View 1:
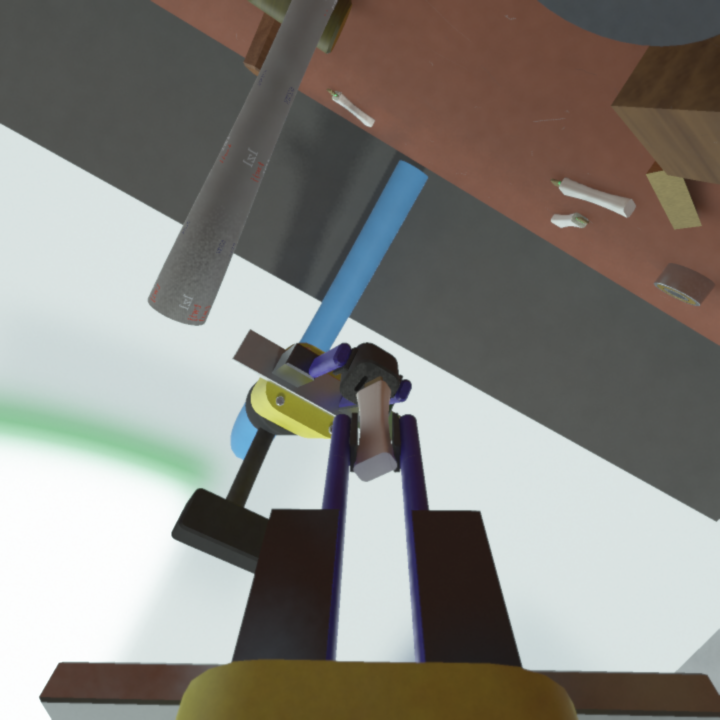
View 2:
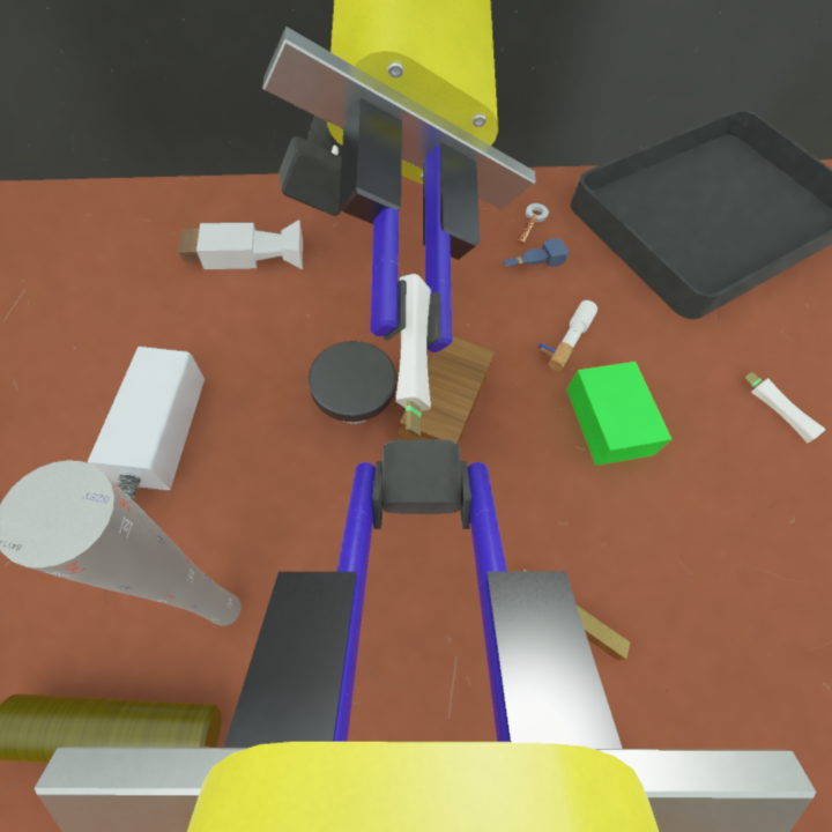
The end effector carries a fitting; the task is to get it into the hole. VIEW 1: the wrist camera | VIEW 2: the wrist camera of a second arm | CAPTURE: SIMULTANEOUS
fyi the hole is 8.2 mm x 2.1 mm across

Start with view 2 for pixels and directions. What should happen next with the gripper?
Roll the fitting 25° anticlockwise, as seen from its back end. Shift the fitting 1.5 mm to the left and 6.8 mm nearer to the camera. Then push it straight in.

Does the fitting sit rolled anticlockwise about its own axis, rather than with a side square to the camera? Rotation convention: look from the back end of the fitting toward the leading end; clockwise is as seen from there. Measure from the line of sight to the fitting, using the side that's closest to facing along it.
no

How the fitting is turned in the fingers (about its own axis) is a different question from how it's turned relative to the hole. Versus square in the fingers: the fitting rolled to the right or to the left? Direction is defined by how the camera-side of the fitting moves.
right
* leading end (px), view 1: (373, 381)
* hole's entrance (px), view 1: (360, 383)
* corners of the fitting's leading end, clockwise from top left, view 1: (363, 384), (381, 375), (383, 378), (365, 387)
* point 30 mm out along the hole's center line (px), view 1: (358, 429)
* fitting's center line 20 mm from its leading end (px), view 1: (374, 411)
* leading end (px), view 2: (413, 432)
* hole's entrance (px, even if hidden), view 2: (408, 448)
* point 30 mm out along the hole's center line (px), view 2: (408, 347)
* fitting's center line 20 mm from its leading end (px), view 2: (414, 368)
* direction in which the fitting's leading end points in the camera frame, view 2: [-0.01, 0.94, -0.33]
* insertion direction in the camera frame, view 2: [0.00, 0.95, -0.31]
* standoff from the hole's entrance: 6.4 mm
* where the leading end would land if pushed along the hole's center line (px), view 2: (413, 454)
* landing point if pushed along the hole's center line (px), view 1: (373, 373)

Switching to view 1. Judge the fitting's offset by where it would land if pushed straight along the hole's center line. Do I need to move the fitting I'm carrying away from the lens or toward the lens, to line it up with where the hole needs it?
I need to move it away from the lens.

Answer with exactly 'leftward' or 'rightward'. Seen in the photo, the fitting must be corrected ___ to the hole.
leftward

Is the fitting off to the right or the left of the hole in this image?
The right
